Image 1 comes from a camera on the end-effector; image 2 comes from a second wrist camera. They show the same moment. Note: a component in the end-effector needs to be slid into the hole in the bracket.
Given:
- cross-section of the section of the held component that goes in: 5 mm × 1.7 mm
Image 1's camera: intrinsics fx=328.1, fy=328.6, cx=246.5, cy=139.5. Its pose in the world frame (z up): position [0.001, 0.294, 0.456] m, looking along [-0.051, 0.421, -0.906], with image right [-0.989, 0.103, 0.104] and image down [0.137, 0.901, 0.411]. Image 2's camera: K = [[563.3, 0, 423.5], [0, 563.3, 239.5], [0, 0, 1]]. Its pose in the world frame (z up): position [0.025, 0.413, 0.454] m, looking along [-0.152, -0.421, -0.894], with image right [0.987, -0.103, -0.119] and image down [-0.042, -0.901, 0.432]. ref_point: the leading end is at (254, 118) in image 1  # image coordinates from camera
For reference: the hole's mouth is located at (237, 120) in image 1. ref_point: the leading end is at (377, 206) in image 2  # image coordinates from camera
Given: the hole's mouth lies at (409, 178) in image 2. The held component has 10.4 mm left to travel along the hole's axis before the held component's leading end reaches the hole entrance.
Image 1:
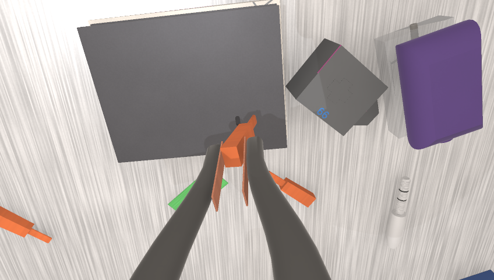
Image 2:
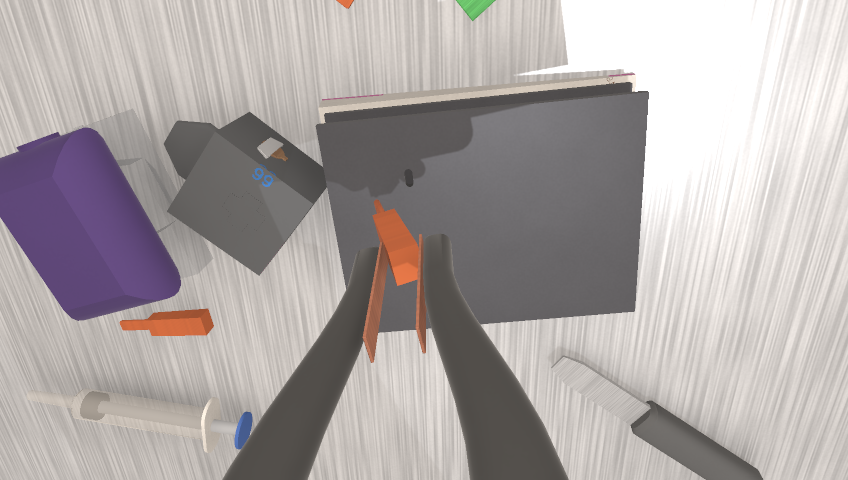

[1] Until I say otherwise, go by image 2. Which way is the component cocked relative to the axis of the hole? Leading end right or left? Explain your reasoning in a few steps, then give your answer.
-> Leading end at (377, 206)
30 mm back along its center line: (398, 247)
If it were straight, that would be at (367, 252)
The difference has a component of 29.8 px right
At about 4.12 px/mm, that's 29.8 / 4.12 = 7.2 mm
Its rear end leans asin(7.2 / 30) = 14° that way, so its leading end points left
Answer: Left
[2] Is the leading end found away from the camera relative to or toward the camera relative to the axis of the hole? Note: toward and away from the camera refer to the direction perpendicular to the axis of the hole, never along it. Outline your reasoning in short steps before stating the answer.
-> Image 2: leading end at (377, 206), hole at (409, 178)
Image 1: leading end at (254, 118), hole at (237, 120)
Let g be the gap along the axis, d the offset away from image 2's camera, and s the offset to the right in image 2
s ≈ -7.8 mm
In image 2 it looks 9.2 mm out along the axis: 0.32 g + 0.94 d + 0.07 s = 9.2
In image 1 it looks -1.8 mm out along the axis: 0.37 g - 0.92 d - 0.07 s = -1.8
Solving: g = 10.5 mm, d = 6.8 mm
Answer: Away
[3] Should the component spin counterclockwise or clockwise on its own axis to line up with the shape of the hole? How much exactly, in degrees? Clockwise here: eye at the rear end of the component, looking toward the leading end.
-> 7° clockwise
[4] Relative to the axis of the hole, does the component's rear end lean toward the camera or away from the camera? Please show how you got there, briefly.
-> Leading end at (377, 206)
30 mm back along its center line: (398, 247)
If it were straight, that would be at (367, 252)
The difference has a component of 7.7 px toward the camera
At about 3.68 px/mm, that's 7.7 / 3.68 = 2.1 mm
Its rear end leans asin(2.1 / 30) = 4° that way, so its leading end points away from the camera
Answer: Toward
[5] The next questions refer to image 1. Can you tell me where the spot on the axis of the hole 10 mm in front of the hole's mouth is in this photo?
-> (237, 128)
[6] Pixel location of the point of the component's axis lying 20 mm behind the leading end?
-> (244, 136)
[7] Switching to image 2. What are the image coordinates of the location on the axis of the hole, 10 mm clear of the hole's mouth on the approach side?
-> (407, 189)
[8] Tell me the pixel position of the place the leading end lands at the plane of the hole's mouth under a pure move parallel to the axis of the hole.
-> (380, 194)
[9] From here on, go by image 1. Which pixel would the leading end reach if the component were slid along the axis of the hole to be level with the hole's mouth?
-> (254, 111)
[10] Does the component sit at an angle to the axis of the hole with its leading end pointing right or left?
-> Right
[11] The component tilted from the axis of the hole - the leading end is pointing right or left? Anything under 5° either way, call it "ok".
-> Right
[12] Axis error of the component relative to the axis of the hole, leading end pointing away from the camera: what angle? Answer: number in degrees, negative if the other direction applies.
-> -2
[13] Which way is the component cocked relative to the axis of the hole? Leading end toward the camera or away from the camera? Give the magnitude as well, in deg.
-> 2° toward
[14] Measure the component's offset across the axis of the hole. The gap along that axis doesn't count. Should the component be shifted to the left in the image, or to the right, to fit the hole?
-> It should be shifted to the left.
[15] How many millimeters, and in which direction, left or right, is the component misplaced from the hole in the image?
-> 8.7 mm, right
